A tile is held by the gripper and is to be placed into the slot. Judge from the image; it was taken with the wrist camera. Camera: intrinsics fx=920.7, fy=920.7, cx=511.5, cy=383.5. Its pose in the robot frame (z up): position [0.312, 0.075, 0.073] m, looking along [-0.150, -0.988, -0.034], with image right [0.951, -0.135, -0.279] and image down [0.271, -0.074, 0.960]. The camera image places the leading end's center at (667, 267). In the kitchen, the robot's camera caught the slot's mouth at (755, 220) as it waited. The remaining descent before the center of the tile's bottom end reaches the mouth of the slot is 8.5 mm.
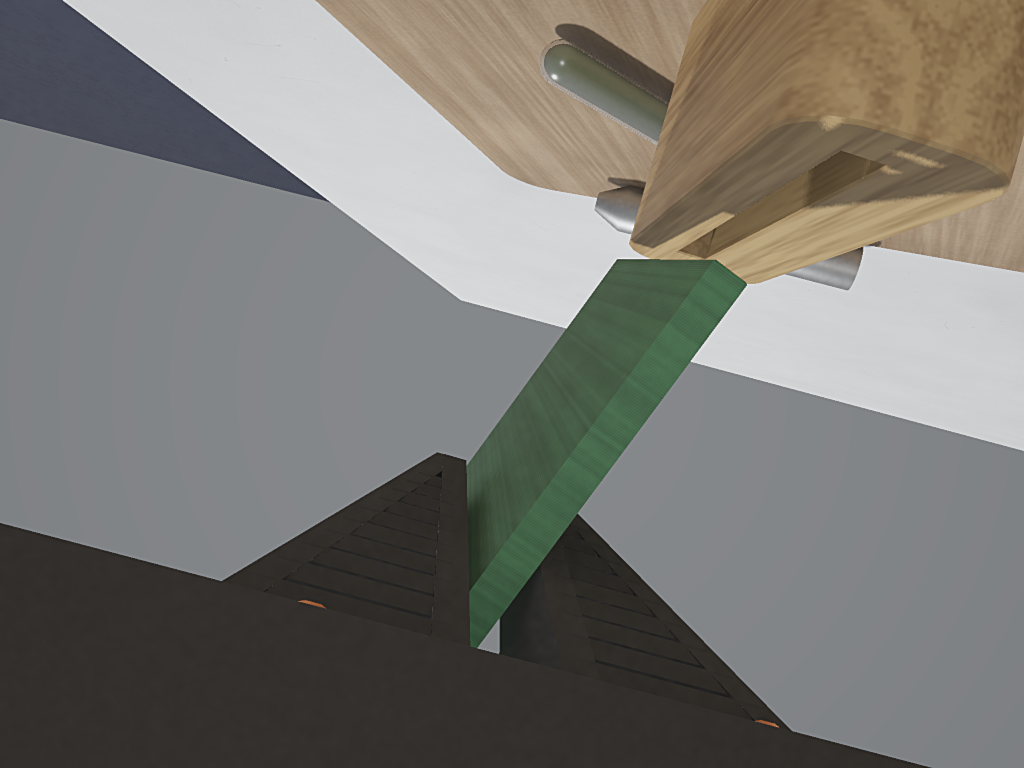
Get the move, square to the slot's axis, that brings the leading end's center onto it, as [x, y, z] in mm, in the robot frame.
[9.5, 2.6, 0.0]
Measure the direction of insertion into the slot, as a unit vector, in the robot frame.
[0.00, 0.00, -1.00]
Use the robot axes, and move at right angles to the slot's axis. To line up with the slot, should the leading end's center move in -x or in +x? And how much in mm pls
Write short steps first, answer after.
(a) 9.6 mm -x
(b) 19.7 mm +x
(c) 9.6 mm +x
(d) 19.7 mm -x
Move right ≈ 9.6 mm, along [1.00, 0.01, 0.00]
Move away from the camera ≈ -2.5 mm, along [0.01, -1.00, 0.00]
x: 9.6 × 1.0 + -2.5 × 0.01 = 9.6 mm
Answer: c
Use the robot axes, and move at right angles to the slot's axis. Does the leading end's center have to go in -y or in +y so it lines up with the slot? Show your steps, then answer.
Move right ≈ 9.6 mm, along [1.00, 0.01, 0.00]
Move away from the camera ≈ -2.5 mm, along [0.01, -1.00, 0.00]
y: 9.6 × 0.01 + -2.5 × -1.0 = 2.6 mm
Answer: +y
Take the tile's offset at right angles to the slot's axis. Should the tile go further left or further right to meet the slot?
right
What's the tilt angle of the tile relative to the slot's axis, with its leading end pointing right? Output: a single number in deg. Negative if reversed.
21
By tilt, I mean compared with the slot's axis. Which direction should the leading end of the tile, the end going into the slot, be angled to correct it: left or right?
left
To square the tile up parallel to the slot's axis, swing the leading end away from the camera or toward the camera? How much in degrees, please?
away, 4 deg
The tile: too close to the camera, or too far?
Too far
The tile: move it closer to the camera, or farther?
Closer
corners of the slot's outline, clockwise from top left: (677, 252), (842, 152), (887, 166), (704, 260)
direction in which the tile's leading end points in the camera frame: [0.59, -0.81, -0.08]
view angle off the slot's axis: 75 deg
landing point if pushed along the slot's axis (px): (684, 208)
